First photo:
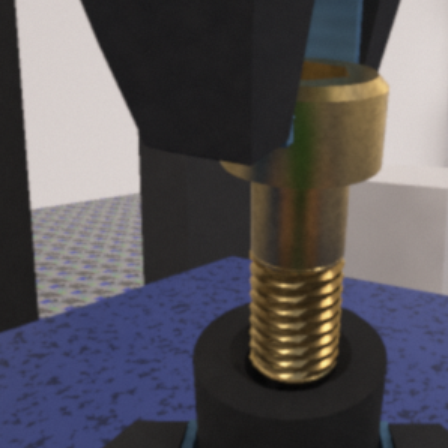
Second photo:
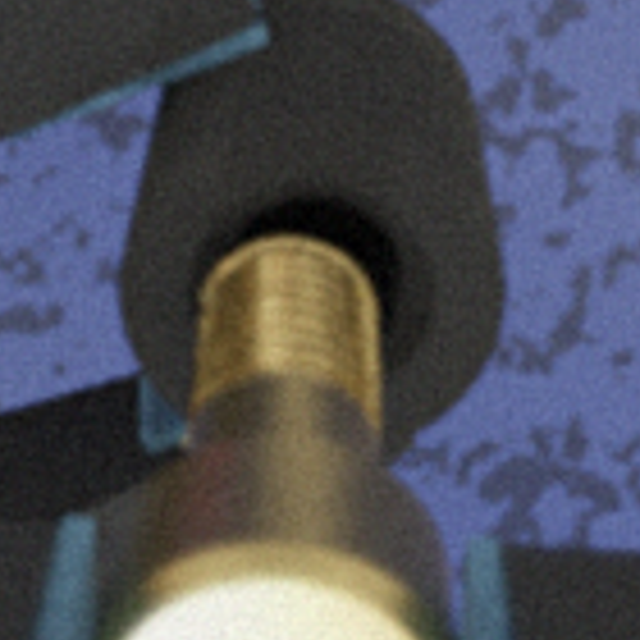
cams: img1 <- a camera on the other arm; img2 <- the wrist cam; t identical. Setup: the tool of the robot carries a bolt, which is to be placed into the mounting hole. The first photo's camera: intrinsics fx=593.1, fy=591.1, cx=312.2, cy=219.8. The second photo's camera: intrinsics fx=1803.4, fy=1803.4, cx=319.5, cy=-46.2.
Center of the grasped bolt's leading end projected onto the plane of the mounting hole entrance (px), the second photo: (288, 309)
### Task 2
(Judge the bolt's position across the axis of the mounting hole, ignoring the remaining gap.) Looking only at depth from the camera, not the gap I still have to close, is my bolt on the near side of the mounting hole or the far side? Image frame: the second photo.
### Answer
It's on the far side.
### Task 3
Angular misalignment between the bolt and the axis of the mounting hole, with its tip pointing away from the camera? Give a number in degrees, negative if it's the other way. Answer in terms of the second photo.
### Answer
0
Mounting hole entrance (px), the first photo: (290, 349)
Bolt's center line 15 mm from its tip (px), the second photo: (282, 467)
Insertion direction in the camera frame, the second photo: [0.01, -0.32, 0.95]
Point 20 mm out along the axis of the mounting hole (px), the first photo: (294, 189)
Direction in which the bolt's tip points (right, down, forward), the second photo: [0.00, -0.33, 0.94]
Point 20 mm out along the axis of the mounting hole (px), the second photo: (305, 510)
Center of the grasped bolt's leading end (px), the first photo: (294, 356)
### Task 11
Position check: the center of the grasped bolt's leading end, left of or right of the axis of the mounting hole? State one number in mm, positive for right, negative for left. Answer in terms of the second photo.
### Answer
-1.3
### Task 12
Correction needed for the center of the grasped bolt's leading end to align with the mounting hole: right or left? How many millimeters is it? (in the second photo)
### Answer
1.3 mm right
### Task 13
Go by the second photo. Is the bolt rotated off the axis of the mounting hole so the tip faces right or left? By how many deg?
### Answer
0°
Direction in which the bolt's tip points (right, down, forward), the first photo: [-0.04, 0.91, 0.42]
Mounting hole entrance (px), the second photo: (311, 295)
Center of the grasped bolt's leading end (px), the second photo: (288, 310)
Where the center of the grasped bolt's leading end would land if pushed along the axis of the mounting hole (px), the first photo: (294, 358)
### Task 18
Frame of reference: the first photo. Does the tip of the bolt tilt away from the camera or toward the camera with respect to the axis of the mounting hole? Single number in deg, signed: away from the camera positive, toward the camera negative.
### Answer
0
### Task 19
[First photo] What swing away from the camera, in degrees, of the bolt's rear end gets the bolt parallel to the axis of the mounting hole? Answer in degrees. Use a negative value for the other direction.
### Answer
0
